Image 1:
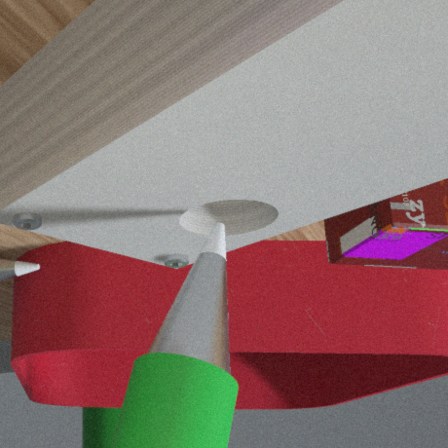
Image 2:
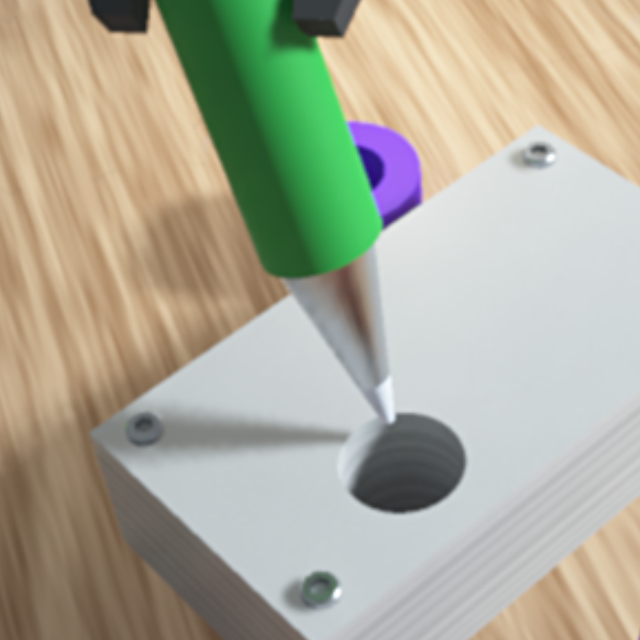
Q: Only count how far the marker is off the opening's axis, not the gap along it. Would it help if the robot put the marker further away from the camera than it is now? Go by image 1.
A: Yes
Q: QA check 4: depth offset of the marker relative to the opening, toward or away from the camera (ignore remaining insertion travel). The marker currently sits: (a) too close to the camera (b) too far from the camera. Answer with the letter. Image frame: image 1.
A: a
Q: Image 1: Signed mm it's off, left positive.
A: 1 mm
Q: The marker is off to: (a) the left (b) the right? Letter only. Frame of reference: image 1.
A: a
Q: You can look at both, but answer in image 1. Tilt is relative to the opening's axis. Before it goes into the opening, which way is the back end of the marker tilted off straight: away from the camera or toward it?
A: The back end is tilted 14.9° toward the camera.
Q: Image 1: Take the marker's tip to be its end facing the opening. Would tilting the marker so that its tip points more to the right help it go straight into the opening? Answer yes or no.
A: no
